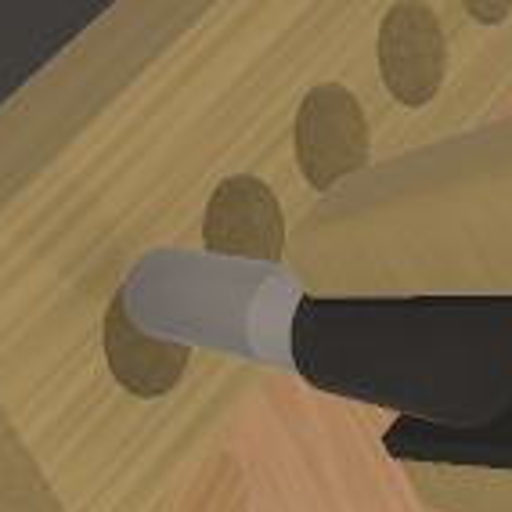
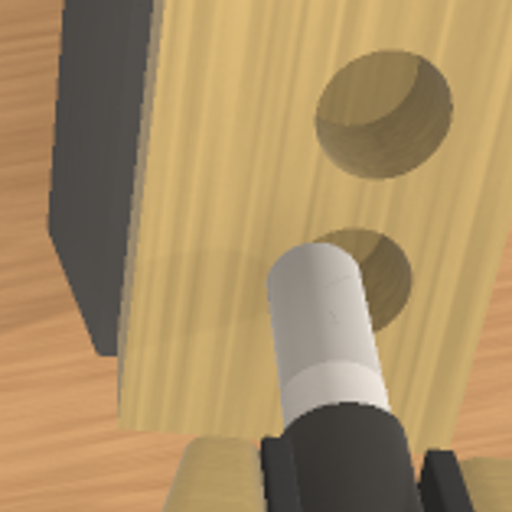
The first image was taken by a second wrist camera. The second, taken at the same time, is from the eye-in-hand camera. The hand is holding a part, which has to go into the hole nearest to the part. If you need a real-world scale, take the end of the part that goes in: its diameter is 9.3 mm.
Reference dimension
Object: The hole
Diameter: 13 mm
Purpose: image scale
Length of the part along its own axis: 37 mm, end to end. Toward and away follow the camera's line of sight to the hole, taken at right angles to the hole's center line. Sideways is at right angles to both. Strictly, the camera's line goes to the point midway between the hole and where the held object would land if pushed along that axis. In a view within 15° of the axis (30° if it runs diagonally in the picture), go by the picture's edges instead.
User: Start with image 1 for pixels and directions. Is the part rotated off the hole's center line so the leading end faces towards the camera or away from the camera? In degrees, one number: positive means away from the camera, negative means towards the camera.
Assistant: 10
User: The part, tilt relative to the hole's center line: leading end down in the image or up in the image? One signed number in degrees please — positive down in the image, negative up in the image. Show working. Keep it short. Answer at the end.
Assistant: Leading end at [157, 290]
30 mm back along its center line: [401, 341]
If it were straight, that would be at [450, 283]
The difference has a component of 57.6 px down in the image
At about 12.24 px/mm, that's 57.6 / 12.24 = 4.7 mm
Its rear end leans asin(4.7 / 30) = 9° that way, so its leading end points up in the image
So: -9
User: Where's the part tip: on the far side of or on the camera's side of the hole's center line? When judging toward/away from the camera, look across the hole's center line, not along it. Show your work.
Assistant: Image 1: leading end at [157, 290], hole at [148, 335]
Image 2: leading end at [311, 275], hole at [348, 285]
Let g be the gap along the axis, d the offset away from image 1's camera, and s the offset downward in image 1
s ≈ -4.7 mm
In image 1 it looks 0.8 mm out along the axis: 0.74 g + 0.67 d + 0.01 s = 0.8
In image 2 it looks -3.0 mm across the axis (right is positive): 0.9 d + 0.43 s = -3.0
Solving: g = 2.1 mm, d = -1.1 mm
So: camera's side
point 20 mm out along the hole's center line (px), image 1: [324, 337]
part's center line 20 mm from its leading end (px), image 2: [335, 414]
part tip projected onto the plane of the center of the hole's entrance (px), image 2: [309, 265]
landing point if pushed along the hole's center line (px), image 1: [140, 290]
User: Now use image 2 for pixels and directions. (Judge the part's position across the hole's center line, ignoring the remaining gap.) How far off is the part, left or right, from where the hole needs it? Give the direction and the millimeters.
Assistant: 3.1 mm left
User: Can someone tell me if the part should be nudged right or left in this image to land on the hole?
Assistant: It should be nudged right.
